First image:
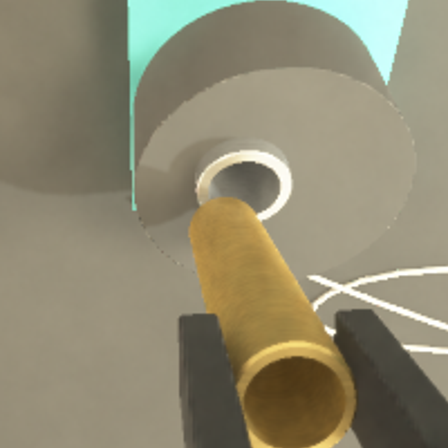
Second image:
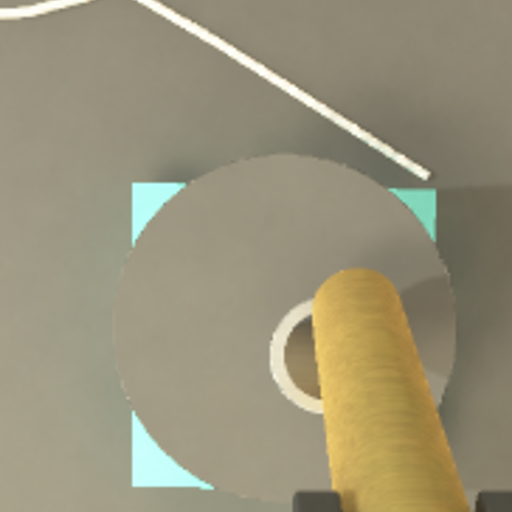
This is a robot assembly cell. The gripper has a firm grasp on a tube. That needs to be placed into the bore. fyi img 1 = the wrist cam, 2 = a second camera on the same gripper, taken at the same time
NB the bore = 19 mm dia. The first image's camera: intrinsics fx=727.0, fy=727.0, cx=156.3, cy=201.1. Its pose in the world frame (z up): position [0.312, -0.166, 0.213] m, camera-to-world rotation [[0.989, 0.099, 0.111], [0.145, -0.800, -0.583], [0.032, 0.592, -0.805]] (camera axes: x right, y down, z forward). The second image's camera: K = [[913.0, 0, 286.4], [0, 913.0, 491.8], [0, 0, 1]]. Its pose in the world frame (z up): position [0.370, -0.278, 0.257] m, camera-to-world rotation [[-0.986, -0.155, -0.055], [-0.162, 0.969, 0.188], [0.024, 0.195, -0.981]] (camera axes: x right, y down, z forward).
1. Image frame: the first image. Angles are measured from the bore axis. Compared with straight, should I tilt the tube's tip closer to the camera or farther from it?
Closer to the camera.

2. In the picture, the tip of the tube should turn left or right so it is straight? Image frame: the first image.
right

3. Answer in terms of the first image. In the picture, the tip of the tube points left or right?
left

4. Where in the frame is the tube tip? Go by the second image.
(356, 311)

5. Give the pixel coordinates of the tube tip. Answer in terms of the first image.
(224, 231)

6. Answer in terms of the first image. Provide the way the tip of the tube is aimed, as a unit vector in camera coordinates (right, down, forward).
[-0.02, -0.23, 0.97]

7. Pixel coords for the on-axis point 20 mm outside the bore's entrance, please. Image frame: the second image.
(335, 352)

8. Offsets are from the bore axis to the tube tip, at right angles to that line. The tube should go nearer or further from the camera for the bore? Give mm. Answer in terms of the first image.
Nearer, 7.8 mm.

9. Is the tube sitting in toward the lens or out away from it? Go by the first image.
out

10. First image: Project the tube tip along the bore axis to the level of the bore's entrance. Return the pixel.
(222, 216)

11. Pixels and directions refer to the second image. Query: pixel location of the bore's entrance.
(328, 355)

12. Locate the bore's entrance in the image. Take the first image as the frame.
(244, 190)

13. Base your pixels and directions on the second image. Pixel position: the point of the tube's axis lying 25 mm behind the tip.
(368, 365)

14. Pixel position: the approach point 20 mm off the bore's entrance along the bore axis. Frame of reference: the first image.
(254, 244)

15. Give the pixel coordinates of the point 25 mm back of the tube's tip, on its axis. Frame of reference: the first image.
(236, 260)

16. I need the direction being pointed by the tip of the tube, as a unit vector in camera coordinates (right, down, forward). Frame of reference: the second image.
[-0.03, -0.56, 0.83]

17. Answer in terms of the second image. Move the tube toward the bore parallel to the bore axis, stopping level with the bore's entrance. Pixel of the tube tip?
(353, 313)
